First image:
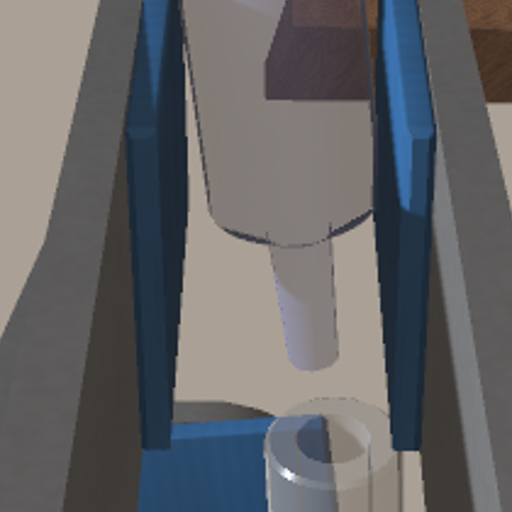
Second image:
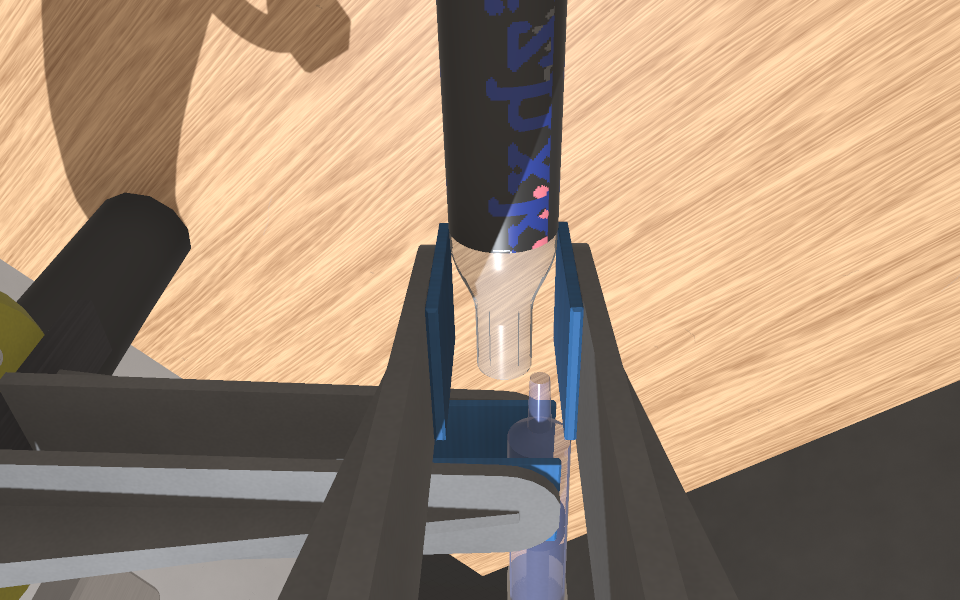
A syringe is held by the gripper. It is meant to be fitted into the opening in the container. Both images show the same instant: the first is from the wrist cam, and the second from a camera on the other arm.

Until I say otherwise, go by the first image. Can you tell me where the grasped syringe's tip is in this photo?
(313, 355)

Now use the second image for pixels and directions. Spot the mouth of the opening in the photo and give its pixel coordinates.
(504, 363)

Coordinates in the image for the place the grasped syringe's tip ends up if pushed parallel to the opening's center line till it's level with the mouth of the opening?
(540, 367)

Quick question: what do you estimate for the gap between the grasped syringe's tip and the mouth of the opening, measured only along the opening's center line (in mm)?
3

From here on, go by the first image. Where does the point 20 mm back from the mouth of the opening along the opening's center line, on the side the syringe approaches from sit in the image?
(325, 217)

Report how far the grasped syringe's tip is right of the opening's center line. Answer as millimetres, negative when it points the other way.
-1

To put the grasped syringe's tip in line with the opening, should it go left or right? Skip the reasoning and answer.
right

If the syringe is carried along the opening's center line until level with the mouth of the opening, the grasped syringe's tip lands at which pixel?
(314, 381)

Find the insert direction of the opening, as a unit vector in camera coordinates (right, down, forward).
[0.06, 0.86, 0.50]

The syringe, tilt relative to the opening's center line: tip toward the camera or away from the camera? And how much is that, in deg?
0°

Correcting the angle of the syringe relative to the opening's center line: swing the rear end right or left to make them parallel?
right

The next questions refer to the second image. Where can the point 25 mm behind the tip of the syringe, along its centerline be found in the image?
(538, 473)

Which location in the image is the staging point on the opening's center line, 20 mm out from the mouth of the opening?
(504, 438)

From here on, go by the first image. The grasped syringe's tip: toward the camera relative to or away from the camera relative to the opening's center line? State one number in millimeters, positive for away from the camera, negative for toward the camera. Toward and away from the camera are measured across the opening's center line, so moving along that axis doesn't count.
+7

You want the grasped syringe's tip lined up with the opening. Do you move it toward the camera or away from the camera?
toward

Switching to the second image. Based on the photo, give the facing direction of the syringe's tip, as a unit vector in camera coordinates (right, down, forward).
[-0.03, -0.86, -0.51]

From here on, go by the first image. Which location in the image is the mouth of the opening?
(333, 438)

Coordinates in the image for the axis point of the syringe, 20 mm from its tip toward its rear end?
(288, 136)

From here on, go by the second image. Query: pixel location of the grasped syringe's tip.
(540, 377)
